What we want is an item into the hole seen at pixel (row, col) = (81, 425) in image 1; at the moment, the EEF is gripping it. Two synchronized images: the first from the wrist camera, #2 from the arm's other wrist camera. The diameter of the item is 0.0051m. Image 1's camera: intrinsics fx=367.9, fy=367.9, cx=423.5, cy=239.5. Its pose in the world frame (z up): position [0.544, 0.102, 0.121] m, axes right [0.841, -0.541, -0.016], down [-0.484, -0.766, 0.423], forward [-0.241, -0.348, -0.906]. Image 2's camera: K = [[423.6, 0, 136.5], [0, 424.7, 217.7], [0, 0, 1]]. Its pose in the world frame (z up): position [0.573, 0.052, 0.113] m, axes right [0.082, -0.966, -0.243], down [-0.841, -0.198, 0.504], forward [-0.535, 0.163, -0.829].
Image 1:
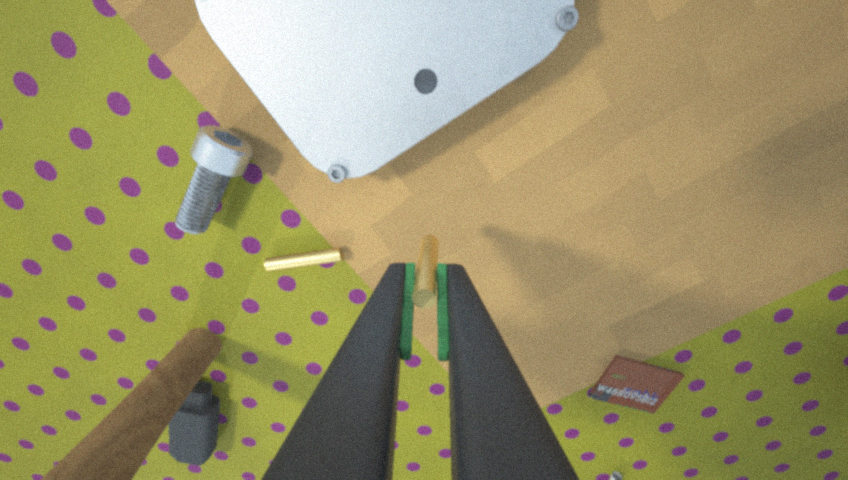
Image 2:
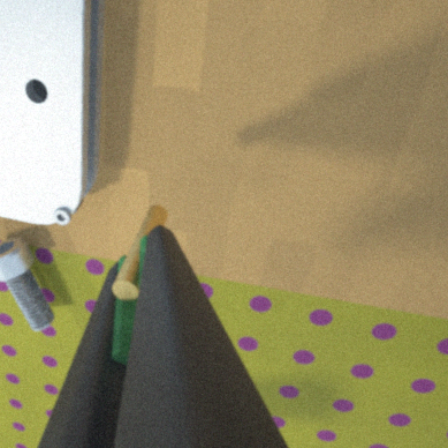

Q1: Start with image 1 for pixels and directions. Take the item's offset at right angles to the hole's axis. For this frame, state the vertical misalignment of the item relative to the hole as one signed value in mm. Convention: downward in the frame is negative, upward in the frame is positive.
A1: -41.9 mm
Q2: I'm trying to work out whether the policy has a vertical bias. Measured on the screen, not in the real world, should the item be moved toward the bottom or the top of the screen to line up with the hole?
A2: Top
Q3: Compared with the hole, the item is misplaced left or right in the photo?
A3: Right
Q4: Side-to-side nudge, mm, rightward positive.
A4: -1.4 mm
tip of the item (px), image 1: (429, 242)
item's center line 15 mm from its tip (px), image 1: (427, 269)
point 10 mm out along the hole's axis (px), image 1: (425, 82)
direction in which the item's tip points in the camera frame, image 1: [0.06, -0.43, 0.90]
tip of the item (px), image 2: (157, 213)
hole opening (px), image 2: (36, 91)
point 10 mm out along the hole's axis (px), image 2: (17, 102)
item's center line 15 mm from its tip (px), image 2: (142, 250)
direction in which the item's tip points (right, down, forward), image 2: [0.26, -0.53, 0.80]
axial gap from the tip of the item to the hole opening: 0.0109 m
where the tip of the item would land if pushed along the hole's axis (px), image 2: (166, 193)
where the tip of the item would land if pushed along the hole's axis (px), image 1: (429, 227)
